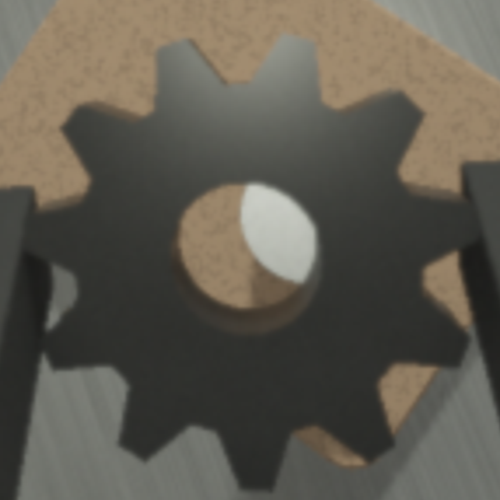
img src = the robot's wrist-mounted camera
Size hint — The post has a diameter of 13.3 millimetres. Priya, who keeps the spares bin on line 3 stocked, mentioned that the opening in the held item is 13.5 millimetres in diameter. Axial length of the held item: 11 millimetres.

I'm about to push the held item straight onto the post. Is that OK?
No. Swing the held item's back end 5.1 deg up in the image, pivoting on its leading end. Shift the held item 0.0060 m right and 0.0023 m up in the image. Then guide it straight on.
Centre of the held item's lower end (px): (247, 240)
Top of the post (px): (307, 215)
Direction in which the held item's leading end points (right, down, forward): [0.14, 0.04, 0.99]
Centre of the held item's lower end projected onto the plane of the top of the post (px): (248, 238)
